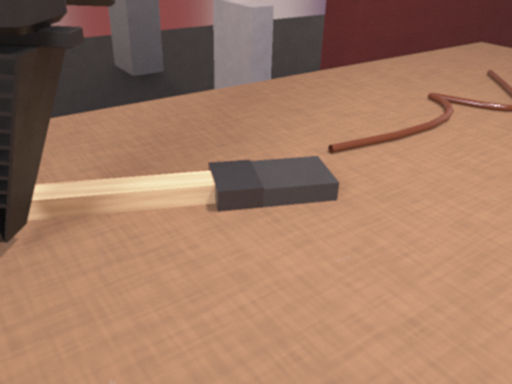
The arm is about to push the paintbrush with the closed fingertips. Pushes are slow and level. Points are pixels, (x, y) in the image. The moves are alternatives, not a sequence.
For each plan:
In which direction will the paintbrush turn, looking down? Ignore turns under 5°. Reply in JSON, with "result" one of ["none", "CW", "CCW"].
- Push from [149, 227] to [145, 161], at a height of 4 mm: {"result": "CW"}
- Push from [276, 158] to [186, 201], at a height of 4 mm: {"result": "CW"}
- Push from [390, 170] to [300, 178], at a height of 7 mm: {"result": "none"}
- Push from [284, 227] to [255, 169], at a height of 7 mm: {"result": "CCW"}
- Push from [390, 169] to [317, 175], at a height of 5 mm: {"result": "none"}
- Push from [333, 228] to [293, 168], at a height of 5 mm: {"result": "CCW"}
